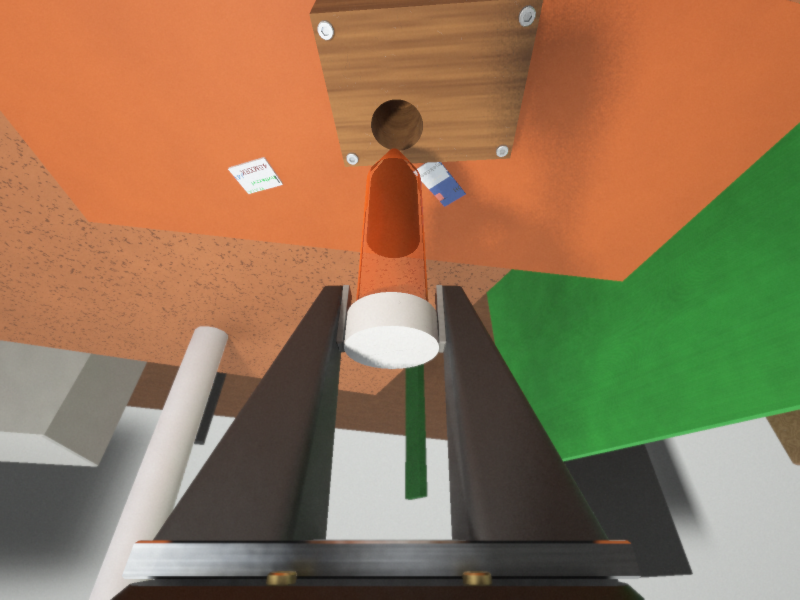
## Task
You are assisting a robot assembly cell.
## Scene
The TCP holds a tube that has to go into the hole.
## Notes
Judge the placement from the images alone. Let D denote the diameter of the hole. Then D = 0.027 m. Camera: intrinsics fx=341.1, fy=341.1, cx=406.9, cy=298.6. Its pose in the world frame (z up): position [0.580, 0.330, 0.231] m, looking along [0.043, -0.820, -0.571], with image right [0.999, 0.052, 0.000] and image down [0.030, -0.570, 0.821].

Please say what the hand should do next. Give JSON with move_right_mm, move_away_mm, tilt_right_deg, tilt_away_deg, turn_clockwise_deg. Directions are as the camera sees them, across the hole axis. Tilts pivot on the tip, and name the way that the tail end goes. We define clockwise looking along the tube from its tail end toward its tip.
{"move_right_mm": 0.9, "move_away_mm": -0.7, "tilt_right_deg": -1, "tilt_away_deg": 0, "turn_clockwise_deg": 0}

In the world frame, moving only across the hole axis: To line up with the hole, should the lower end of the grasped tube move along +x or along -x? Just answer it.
+x

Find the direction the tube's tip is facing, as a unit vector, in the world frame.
[-0.01, 0.00, -1.00]

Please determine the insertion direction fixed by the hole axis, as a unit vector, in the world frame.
[0.00, 0.00, -1.00]
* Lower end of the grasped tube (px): x=394, y=154
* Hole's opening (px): x=397, y=126
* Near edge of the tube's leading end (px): x=394, y=148
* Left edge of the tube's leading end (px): x=388, y=153
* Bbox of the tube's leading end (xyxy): [388, 148, 400, 159]
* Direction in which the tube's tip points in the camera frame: [-0.01, -0.82, 0.57]

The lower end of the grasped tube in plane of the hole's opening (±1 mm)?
No
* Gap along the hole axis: 23.5 mm
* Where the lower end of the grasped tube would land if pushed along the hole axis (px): x=395, y=127
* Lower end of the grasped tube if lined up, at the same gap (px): x=396, y=152
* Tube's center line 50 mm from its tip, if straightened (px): x=391, y=227
